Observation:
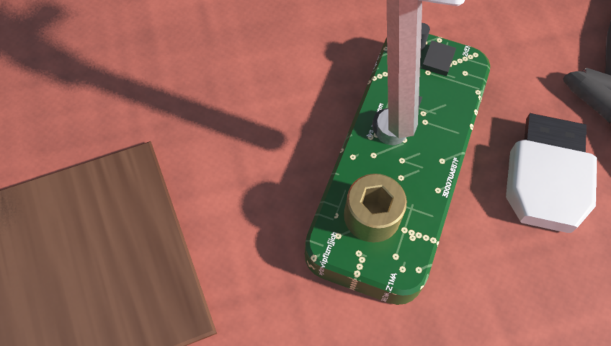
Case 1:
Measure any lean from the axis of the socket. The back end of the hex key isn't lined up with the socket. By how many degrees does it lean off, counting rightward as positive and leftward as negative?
-11°
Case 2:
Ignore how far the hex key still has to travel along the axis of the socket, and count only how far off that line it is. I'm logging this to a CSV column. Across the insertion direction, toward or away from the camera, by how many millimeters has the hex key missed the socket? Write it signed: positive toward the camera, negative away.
-16.9
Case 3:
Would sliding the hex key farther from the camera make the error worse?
Yes
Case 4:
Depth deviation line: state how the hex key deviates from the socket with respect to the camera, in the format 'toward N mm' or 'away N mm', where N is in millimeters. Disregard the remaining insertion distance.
away 16.9 mm
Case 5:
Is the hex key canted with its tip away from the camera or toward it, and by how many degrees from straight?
Tip toward the camera, 8°
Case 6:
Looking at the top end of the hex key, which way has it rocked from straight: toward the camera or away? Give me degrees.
Away from the camera, 8°
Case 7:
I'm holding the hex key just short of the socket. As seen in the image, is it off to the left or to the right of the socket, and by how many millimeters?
To the right, 0.8 mm
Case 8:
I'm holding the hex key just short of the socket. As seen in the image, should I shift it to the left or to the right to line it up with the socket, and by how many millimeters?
To the left, 0.8 mm
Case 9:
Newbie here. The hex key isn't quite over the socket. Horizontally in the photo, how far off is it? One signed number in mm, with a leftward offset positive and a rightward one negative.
-0.8 mm
